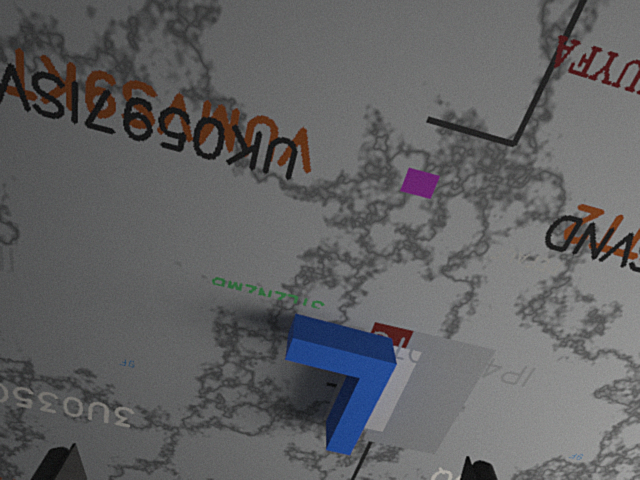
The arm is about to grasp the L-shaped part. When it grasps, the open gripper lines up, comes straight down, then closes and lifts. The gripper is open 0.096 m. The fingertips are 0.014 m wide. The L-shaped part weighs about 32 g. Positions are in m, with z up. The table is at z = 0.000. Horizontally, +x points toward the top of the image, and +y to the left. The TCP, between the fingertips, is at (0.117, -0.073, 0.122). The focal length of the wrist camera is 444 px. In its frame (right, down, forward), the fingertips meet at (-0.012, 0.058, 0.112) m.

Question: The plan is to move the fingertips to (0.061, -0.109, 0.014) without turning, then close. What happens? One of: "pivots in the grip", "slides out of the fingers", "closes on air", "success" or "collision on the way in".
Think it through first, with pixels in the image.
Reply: Open fingertips: (276, 347) and (459, 353)
Their height above the table: 0.014 m
Way in: clear.
The fingers overlap it by 0.006 m from their tips.
Width at the pads: 0.035 m
Once gripped, the pads press on it head-on.
Weight: about 32 g
Center of mass: (347, 378), 0.024 m horizontally from the middle of where it's gripped
The pads can hold that.
Answer: success

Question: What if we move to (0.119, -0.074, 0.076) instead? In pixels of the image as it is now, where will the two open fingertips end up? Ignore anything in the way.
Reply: (149, 339) and (429, 348)

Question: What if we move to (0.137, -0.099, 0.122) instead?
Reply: (172, 404) and (586, 418)
